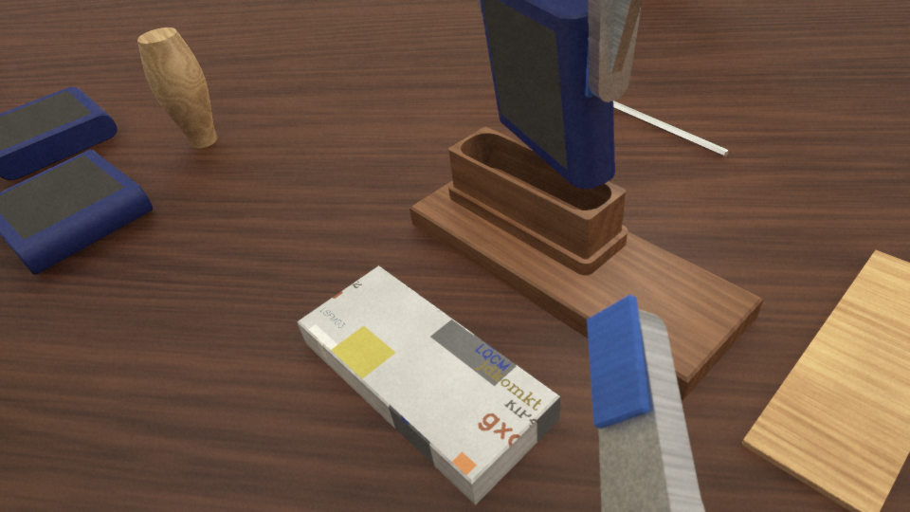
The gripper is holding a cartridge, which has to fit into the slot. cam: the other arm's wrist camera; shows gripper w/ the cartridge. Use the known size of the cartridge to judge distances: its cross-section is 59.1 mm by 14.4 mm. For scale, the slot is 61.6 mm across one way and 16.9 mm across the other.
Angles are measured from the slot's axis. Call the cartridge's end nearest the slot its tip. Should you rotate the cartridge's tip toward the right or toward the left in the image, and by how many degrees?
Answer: Toward the left, 5°
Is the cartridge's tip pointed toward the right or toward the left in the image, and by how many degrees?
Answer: Toward the right, 5°
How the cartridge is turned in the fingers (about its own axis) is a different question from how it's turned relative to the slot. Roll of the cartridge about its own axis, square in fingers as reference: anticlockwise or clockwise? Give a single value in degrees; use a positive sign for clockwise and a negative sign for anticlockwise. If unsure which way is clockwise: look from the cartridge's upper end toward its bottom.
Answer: 0
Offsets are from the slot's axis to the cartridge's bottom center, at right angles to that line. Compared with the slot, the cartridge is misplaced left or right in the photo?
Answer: Right
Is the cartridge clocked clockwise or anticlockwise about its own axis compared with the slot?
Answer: Clockwise
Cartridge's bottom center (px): [552, 144]
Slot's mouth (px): [531, 168]
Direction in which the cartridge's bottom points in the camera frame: [0.19, 0.73, 0.65]
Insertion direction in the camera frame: [0.10, 0.73, 0.67]
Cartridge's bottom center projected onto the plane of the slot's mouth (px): [552, 166]
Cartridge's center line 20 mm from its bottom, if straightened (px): [552, 89]
